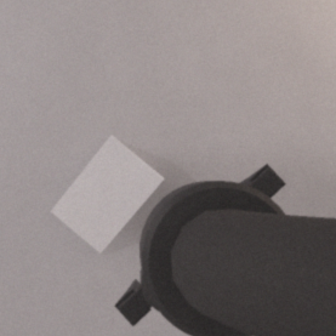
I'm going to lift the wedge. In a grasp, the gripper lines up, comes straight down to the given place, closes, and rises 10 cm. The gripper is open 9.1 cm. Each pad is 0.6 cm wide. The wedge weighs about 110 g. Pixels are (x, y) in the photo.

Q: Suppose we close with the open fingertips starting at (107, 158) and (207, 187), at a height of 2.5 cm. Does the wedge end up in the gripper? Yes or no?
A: No
